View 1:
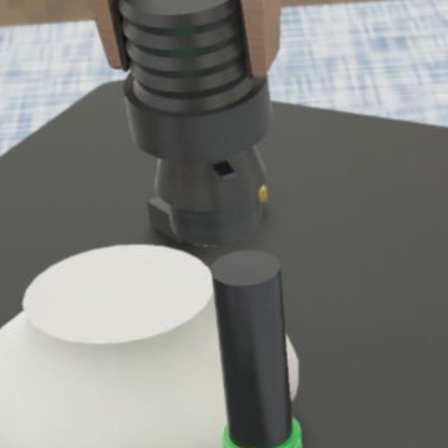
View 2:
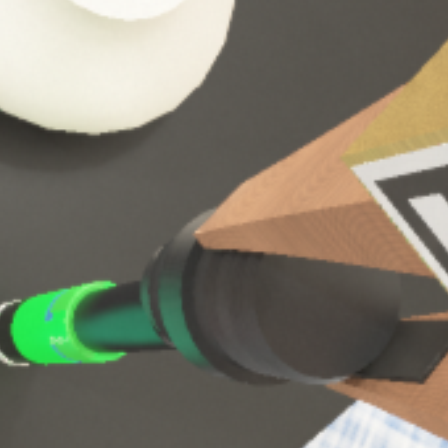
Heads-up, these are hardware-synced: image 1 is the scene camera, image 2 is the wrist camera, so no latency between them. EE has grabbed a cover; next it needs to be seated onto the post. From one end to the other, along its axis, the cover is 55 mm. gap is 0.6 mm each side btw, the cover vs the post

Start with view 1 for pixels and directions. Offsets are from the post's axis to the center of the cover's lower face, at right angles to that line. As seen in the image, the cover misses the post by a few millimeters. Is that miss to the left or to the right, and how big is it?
To the left, 5 mm

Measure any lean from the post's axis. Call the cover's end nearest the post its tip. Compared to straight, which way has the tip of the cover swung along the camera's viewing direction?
Away from the camera

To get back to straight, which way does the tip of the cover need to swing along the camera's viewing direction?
Toward the camera

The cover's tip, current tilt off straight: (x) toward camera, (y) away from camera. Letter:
y

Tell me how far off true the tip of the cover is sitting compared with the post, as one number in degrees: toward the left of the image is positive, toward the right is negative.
-2°

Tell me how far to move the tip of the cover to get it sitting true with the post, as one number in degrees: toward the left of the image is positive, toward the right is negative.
2°
